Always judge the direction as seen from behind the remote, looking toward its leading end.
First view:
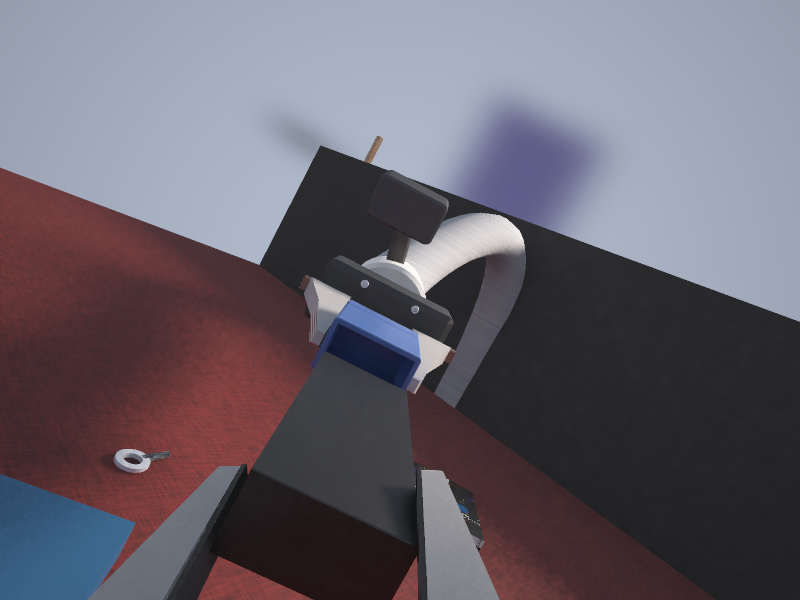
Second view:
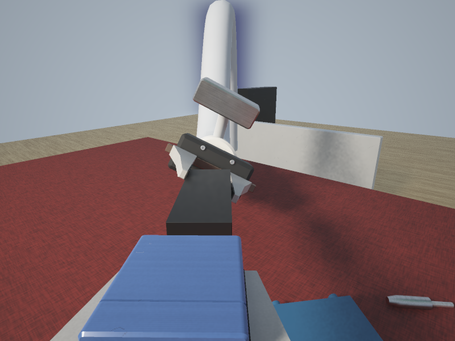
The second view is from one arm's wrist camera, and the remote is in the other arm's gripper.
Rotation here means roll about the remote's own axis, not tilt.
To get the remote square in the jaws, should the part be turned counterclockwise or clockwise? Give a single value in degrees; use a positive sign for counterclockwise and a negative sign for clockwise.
26
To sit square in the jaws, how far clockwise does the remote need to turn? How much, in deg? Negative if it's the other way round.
-26
